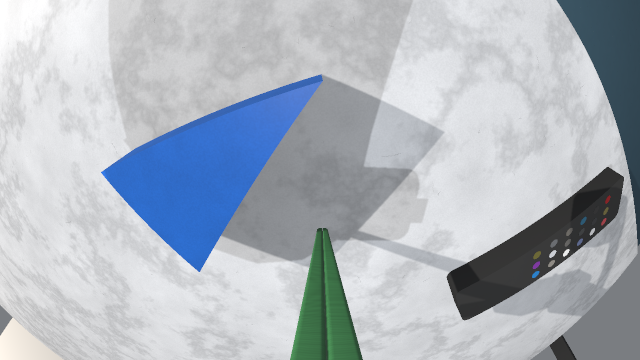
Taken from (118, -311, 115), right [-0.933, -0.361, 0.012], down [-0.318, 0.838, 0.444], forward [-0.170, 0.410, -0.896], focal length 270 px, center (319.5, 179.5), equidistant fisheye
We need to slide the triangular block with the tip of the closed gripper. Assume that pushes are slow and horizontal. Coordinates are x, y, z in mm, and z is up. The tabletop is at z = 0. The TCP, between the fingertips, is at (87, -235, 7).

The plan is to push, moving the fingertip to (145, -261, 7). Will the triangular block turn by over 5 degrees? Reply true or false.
true
